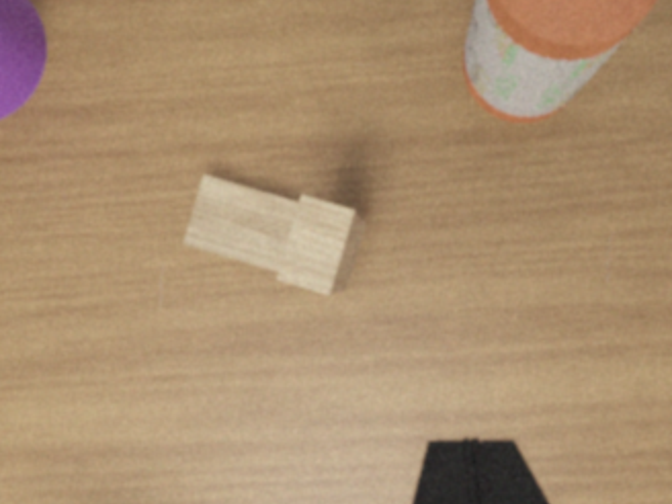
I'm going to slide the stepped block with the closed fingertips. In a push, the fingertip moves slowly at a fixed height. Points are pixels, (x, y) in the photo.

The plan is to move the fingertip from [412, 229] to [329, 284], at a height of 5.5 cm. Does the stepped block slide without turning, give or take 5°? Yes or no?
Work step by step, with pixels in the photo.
In the photo, it goes mostly left.
The center of mass is at [303, 241]. Projected to the push's height, it's at [292, 238].
The push's line passes below the center of mass.
Pushing left, below the center of mass, turns it clockwise.
Answer: No
